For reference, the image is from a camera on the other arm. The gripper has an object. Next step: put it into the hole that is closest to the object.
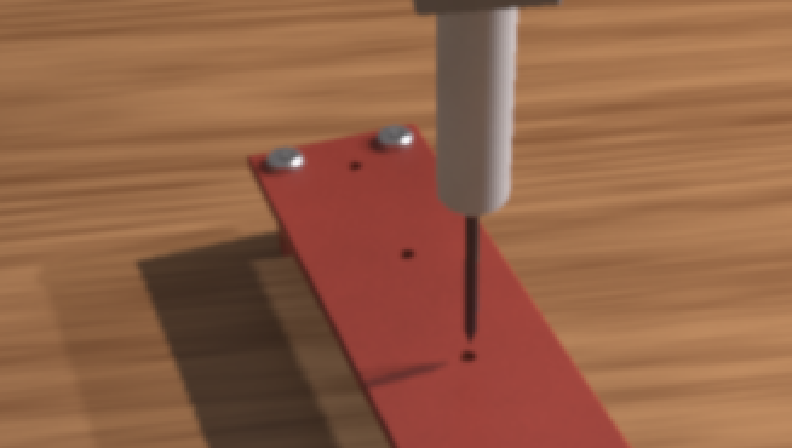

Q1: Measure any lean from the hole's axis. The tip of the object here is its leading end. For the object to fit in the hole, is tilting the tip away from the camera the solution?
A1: No
